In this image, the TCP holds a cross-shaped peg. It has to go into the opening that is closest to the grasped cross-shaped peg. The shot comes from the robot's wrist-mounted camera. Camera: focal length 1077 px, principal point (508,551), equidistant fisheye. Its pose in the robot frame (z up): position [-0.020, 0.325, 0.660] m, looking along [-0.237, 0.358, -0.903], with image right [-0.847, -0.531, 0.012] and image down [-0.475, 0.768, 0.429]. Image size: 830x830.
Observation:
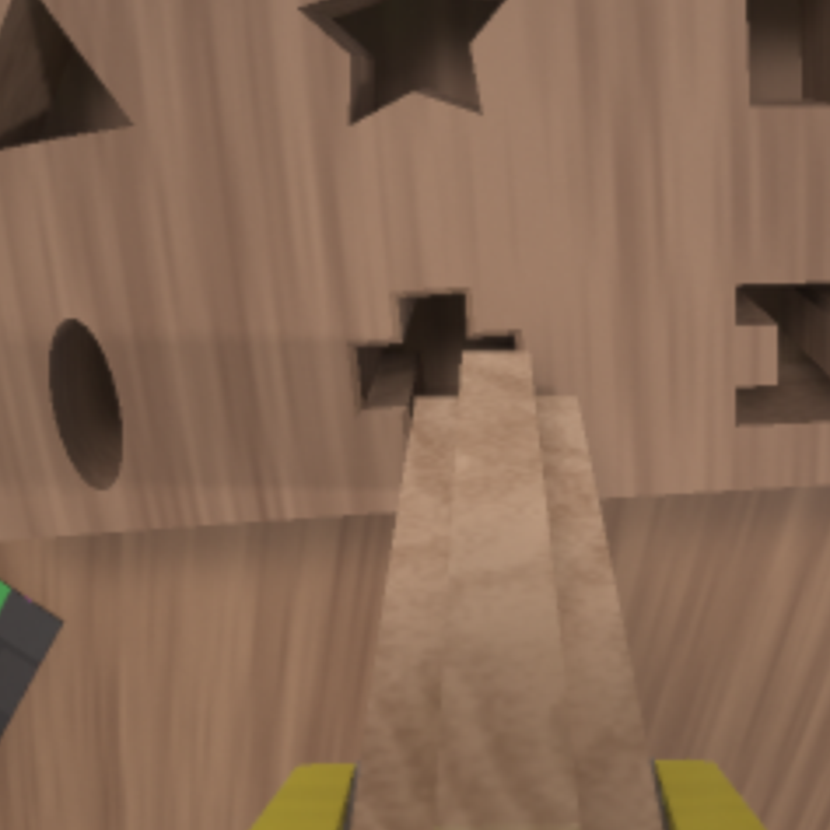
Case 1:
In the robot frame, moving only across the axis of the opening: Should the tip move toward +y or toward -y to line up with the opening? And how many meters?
0.0013 m -y
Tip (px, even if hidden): (496,423)
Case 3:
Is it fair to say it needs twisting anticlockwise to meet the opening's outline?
Yes
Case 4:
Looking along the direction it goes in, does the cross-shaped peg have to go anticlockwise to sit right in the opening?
Yes
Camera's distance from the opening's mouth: 15.2 cm
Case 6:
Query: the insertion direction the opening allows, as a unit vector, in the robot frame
[0.00, 0.00, -1.00]
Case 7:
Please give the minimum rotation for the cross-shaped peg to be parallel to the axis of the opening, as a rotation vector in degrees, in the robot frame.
[3, 2, 0]
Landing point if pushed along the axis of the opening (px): (496,419)
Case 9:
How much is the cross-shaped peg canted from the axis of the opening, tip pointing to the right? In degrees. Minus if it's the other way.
-0.7
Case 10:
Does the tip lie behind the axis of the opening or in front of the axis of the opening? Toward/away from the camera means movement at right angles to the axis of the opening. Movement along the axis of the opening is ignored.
Behind
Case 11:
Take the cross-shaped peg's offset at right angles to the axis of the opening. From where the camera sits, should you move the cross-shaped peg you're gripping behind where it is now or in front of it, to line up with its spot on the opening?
In front
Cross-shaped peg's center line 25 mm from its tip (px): (498,504)
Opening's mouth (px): (437,374)
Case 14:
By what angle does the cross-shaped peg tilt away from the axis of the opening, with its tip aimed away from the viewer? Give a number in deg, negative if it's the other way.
-4.0
